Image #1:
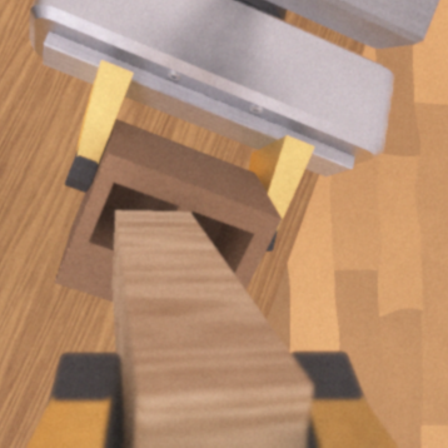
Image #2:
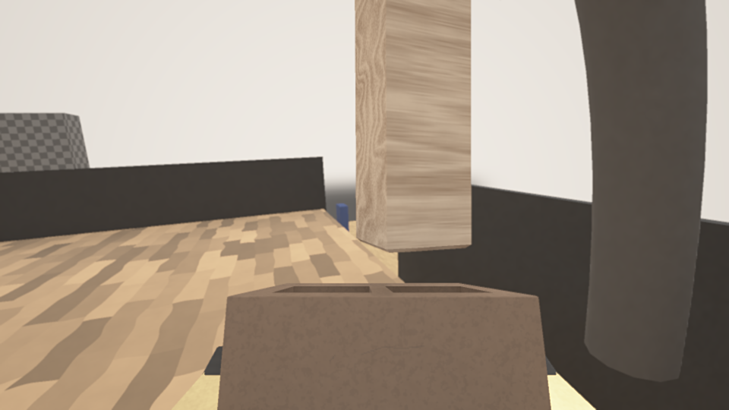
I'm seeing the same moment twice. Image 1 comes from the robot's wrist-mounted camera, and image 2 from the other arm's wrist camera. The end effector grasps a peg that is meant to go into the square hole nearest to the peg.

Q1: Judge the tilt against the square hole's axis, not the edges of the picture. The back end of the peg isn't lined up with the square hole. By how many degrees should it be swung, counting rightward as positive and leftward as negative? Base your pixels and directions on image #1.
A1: -4.9°
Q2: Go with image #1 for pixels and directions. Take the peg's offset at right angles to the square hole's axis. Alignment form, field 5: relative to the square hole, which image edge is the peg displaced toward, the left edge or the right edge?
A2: Right edge
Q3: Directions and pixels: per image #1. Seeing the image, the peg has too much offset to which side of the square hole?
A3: The right
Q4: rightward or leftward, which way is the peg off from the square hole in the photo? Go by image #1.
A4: rightward
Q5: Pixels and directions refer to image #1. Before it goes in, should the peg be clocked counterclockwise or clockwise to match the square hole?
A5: clockwise
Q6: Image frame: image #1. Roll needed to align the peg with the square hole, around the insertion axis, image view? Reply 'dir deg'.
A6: cw 18.5
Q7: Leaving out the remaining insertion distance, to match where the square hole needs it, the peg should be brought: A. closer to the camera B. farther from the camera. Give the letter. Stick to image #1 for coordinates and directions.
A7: A
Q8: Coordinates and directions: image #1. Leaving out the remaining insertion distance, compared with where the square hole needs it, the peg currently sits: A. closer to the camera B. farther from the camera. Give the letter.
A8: B
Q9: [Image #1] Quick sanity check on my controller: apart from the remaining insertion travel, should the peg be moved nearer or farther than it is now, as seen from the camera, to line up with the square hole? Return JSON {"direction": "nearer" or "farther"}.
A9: {"direction": "nearer"}
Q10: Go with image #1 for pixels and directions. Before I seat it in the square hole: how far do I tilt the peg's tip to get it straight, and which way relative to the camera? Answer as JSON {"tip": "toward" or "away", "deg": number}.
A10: {"tip": "toward", "deg": 11.7}
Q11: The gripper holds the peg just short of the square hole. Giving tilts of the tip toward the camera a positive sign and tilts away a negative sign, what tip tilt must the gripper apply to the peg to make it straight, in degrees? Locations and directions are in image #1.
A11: +11.7°
